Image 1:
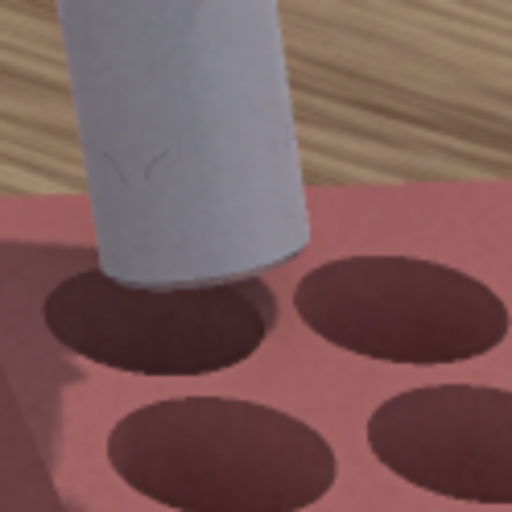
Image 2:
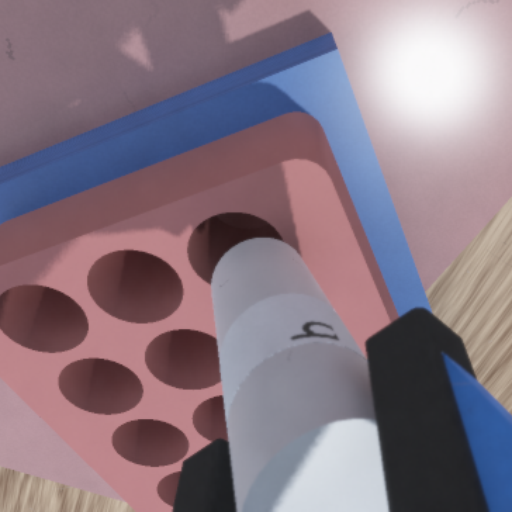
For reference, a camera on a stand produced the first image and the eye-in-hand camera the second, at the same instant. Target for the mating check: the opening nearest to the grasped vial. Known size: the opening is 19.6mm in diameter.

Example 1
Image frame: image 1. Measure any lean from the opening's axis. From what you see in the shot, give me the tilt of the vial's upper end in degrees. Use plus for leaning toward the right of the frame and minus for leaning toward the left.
-15°
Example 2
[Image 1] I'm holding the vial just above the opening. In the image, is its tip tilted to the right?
Yes
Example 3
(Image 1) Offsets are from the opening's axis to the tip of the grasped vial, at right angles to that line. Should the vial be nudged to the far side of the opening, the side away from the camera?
No
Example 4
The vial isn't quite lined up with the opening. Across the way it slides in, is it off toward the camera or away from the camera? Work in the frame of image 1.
away
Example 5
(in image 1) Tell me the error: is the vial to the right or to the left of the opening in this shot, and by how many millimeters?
To the right, 4.1 millimeters
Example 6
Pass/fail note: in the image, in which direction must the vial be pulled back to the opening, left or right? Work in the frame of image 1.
Left
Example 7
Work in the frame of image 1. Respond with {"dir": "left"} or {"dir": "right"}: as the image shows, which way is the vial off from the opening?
{"dir": "right"}
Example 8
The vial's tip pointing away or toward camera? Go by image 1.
toward
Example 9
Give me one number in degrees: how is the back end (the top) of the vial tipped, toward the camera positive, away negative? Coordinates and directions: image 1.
-14°
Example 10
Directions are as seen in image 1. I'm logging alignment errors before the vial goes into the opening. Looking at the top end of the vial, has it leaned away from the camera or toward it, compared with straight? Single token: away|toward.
away
